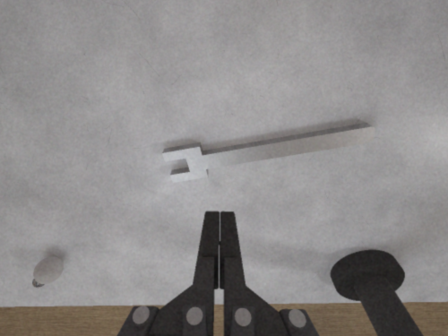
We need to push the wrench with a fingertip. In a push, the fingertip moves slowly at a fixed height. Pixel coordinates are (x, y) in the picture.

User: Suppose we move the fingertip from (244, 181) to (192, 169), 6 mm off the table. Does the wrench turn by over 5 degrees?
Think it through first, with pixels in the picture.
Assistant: In the picture, it goes mostly left.
The center of mass is at (255, 151).
The push's line passes below the center of mass.
Pushing left, below the center of mass, turns it clockwise.
Answer: Yes.
